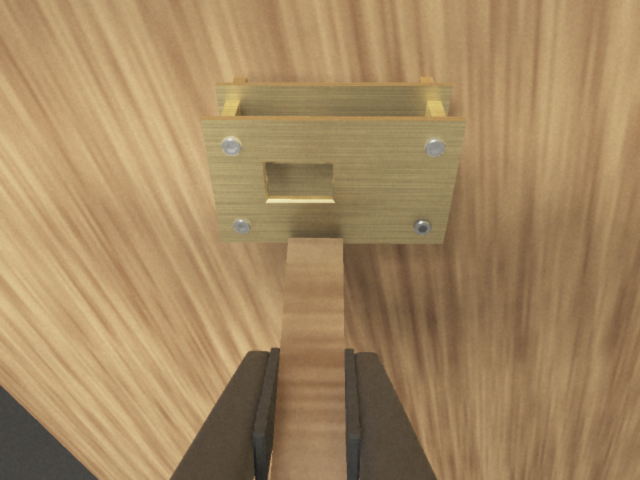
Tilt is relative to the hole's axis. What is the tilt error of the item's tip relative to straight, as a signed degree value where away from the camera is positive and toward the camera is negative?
-10°
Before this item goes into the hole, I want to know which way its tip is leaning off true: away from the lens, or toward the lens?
Toward the lens
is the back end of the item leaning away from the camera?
yes
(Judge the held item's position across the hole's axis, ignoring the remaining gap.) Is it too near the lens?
No
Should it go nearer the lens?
Yes
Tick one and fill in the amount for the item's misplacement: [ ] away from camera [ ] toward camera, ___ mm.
Away from camera, 17.0 mm
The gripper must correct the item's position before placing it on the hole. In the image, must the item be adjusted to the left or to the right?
To the left
